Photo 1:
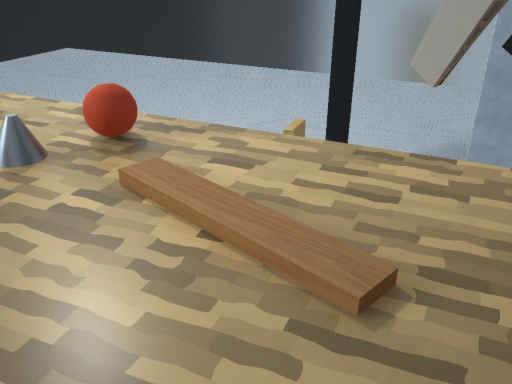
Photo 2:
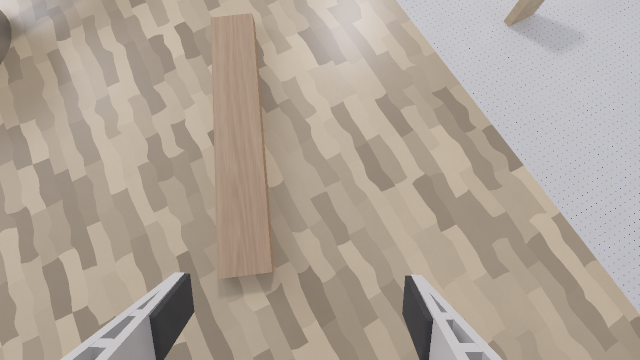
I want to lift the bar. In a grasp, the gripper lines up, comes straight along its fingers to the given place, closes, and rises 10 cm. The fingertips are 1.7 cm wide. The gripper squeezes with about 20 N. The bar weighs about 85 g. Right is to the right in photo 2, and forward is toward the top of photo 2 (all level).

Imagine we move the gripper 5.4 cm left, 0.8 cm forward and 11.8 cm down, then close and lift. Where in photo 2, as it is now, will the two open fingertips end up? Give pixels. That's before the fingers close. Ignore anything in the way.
[188, 268] and [293, 269]

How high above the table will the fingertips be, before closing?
1.7 cm

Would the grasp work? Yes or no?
No
